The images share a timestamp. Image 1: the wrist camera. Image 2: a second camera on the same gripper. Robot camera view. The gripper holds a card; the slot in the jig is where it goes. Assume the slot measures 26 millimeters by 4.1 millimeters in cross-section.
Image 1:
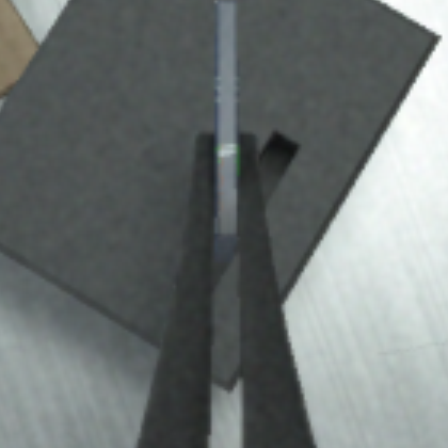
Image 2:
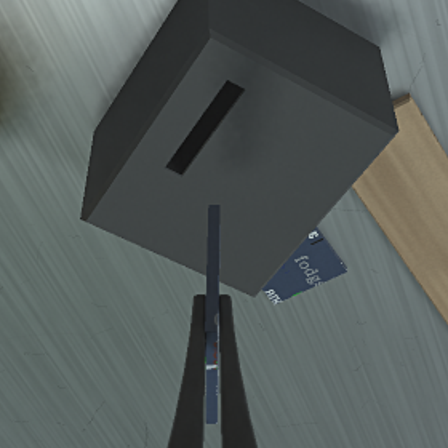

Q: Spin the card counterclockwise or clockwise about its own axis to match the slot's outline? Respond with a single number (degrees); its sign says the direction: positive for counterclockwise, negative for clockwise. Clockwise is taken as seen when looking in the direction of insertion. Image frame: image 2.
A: -31
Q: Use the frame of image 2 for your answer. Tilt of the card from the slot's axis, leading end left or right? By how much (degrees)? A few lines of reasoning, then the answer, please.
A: Leading end at (214, 251)
30 mm back along its center line: (211, 371)
If it were straight, that would be at (213, 367)
The difference has a component of 2.1 px left
At about 5.86 px/mm, that's 2.1 / 5.86 = 0.4 mm
Its rear end leans asin(0.4 / 30) = 1° that way, so its leading end points right
Answer: right, 1°
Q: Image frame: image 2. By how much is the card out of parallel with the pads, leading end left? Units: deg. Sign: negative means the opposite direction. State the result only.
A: -1
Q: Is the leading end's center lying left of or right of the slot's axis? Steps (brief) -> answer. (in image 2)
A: Leading end at (214, 251), slot at (203, 129)
Gap along the axis ≈ 34.9 mm
Pushed straight in, it lands at (214, 146)
Its miss has a component of 11.2 px right
Scale that way ≈ 4.64 px/mm
Offset = 11.2 / 4.64 = 2.4 mm
Answer: right
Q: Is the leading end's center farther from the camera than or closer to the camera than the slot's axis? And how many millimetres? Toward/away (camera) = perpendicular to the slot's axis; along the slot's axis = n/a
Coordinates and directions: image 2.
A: farther, 4.4 mm
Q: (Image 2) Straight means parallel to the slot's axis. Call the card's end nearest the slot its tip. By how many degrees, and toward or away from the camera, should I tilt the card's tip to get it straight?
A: 2 degrees, away from the camera.
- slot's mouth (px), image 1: (239, 218)
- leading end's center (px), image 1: (222, 160)
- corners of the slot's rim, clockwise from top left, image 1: (274, 130), (300, 146), (203, 308), (177, 292)
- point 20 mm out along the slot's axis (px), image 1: (241, 207)
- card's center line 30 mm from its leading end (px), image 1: (226, 120)
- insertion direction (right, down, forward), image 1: [0.00, 0.16, 0.99]
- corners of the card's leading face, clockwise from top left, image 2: (208, 204), (219, 204), (219, 296), (208, 295)
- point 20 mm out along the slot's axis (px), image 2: (202, 186)
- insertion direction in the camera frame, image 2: [0.00, -0.66, 0.76]
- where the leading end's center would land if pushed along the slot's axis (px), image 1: (222, 186)
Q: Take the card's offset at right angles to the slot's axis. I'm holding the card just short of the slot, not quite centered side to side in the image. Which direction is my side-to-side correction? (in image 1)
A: Rightward.
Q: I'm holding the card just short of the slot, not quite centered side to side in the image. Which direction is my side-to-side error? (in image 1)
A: Leftward.
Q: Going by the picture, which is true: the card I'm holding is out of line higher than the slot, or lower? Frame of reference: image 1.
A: higher
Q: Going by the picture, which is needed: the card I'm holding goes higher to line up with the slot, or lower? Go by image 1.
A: lower
